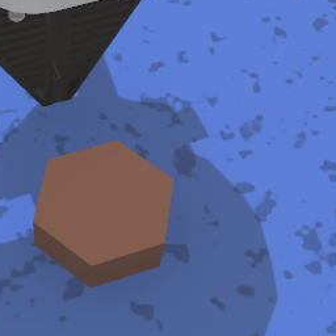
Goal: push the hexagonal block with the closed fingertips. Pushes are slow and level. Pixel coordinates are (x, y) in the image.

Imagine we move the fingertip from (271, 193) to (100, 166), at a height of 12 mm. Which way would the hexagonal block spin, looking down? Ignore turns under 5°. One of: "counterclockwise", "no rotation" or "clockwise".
counterclockwise
